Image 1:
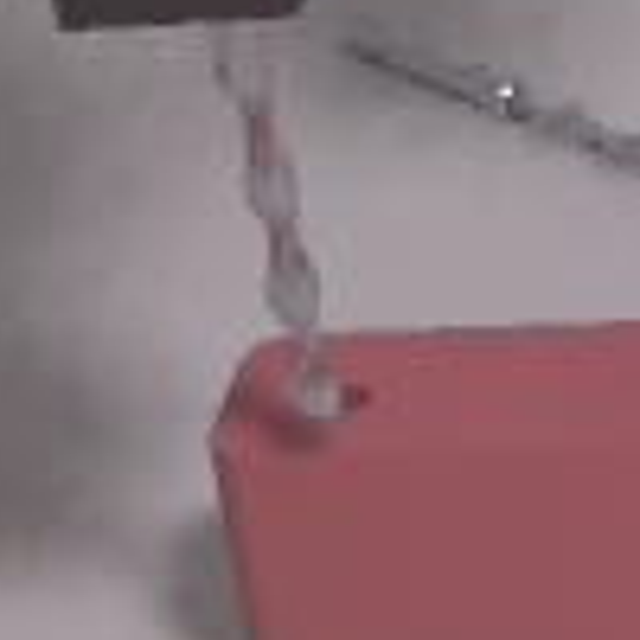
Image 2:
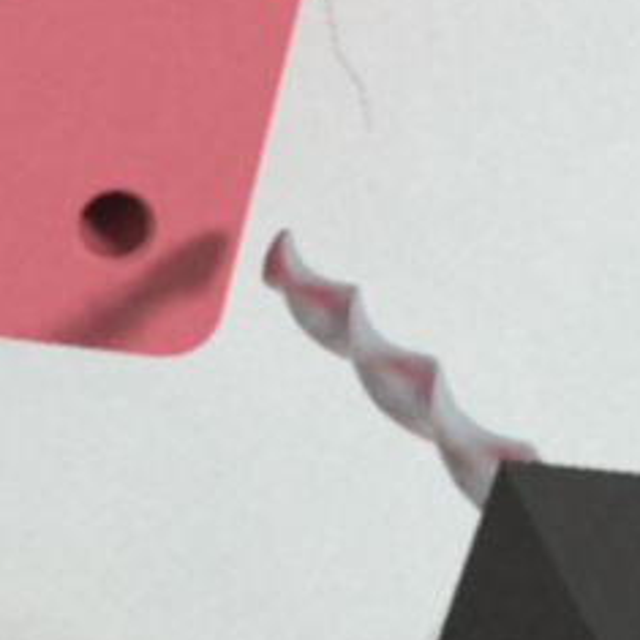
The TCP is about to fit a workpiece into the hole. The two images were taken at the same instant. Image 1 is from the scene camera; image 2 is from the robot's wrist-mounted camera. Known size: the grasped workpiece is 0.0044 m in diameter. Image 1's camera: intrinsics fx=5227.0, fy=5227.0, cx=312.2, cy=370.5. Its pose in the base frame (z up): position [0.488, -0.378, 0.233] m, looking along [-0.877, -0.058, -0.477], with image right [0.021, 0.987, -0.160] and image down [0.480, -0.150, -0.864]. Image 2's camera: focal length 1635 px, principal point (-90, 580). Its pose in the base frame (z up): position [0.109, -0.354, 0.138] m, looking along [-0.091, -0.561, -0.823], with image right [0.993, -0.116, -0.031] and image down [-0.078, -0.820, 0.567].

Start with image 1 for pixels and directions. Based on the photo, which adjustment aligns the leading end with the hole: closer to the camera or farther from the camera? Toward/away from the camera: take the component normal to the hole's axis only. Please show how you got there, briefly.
Image 1: leading end at (315, 407), hole at (336, 396)
Image 2: leading end at (278, 258), hole at (113, 227)
Let g be the gap along the axis, d the offset away from image 1's camera, and s the offset to the right in image 1
s ≈ -1.8 mm
In image 1 it looks -0.5 mm out along the axis: 0.88 g + 0.48 d = -0.5
In image 2 it looks 10.6 mm across the axis (right is positive): -1.0 d + 0.06 s = 10.6
Solving: g = 5.3 mm, d = -10.7 mm
Answer: Farther
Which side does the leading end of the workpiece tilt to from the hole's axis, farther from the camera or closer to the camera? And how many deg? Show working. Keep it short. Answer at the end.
If it were straight, the workpiece would be seen about 61° from end-on
It's seen about 48° from end-on
Its back end leans 61 - 48 = 13° closer to the camera, so its leading end points farther from the camera
Answer: Farther, 13°
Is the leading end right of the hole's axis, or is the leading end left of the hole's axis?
Left
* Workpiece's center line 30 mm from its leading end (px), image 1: (256, 119)
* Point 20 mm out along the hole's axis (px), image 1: (297, 180)
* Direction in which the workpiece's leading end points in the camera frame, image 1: [0.15, 0.73, 0.67]
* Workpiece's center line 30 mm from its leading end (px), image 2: (493, 466)
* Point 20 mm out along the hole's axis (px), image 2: (137, 355)
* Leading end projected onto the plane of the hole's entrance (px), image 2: (266, 228)
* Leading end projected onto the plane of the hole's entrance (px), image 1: (326, 463)
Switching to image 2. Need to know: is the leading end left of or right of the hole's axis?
Right
